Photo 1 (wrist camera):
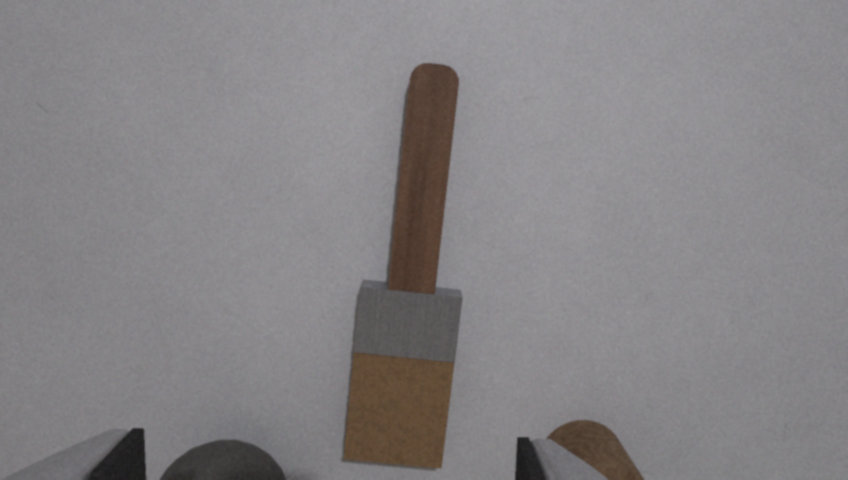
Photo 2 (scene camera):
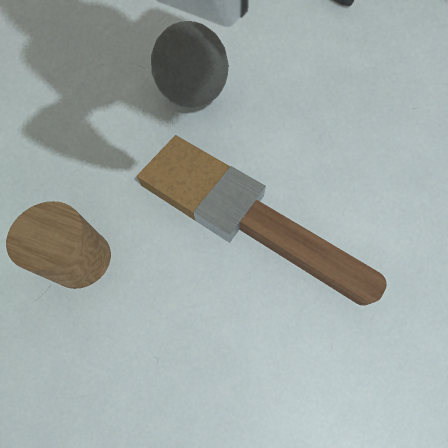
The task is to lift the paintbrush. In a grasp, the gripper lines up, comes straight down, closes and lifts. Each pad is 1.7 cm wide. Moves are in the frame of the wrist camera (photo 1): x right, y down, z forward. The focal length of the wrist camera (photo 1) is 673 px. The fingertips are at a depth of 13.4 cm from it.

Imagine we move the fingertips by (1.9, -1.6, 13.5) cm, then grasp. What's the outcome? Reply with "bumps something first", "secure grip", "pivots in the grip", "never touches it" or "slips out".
secure grip

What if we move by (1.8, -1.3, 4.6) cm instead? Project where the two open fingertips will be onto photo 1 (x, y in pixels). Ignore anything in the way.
(285, 358) and (558, 365)
